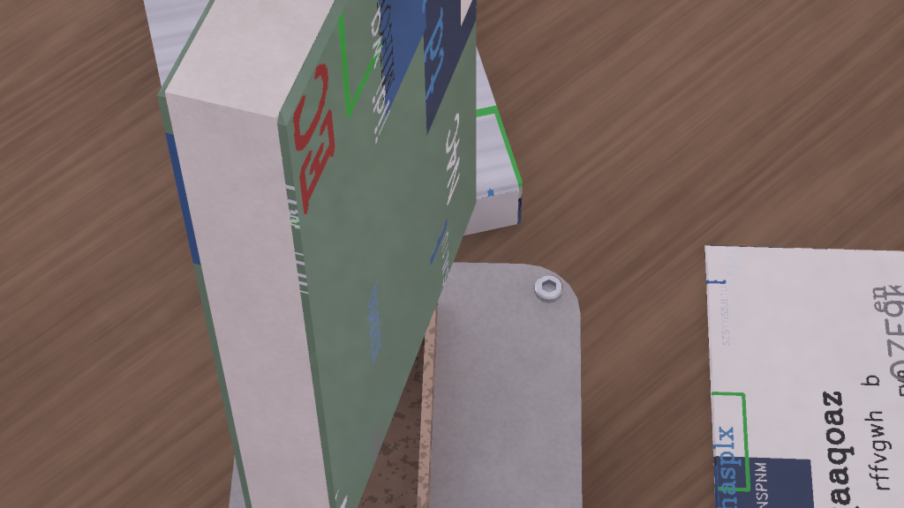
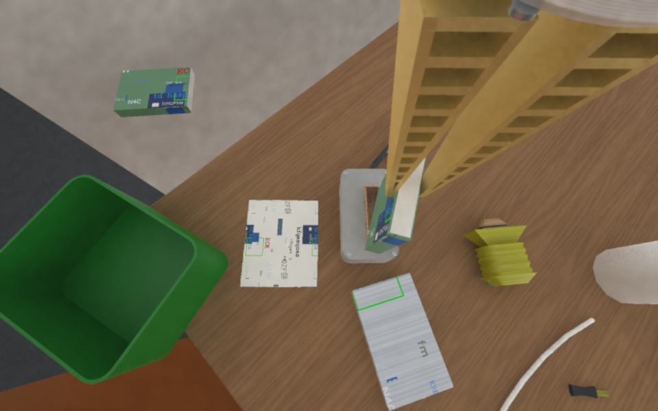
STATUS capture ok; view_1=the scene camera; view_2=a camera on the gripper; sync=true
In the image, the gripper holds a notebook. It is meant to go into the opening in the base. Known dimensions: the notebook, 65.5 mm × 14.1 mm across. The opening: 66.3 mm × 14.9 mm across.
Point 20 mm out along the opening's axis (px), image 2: (378, 210)

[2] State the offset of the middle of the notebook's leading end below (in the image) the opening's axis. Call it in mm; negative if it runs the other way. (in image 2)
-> 8.8

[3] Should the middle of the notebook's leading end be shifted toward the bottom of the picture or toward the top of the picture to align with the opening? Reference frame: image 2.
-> Up

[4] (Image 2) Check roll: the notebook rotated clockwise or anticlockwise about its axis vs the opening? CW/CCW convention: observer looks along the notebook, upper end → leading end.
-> Clockwise

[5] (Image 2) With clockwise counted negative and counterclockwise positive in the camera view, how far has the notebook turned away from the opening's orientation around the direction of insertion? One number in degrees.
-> -16°
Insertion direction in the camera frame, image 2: [-0.02, 0.33, 0.94]
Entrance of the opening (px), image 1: (372, 467)
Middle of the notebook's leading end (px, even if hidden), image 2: (379, 218)
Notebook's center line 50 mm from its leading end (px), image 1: (352, 144)
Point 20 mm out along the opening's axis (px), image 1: (366, 409)
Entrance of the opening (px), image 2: (374, 216)
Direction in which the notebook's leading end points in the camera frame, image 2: [-0.02, 0.26, 0.96]
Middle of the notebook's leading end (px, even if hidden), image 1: (370, 355)
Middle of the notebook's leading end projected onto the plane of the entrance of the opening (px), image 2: (375, 224)
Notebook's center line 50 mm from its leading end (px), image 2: (392, 204)

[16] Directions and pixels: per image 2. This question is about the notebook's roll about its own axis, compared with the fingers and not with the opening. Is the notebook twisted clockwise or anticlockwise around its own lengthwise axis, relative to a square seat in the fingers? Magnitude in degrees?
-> Clockwise, 16°

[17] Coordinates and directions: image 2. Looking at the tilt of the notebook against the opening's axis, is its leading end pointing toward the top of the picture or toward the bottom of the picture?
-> Up

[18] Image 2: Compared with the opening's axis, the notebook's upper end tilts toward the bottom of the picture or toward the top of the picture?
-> Down
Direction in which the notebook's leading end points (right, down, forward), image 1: [0.01, 0.60, 0.80]
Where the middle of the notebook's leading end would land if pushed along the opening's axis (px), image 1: (376, 419)

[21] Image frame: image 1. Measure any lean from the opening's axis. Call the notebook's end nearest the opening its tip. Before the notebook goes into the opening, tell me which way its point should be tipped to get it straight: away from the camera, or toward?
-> Away
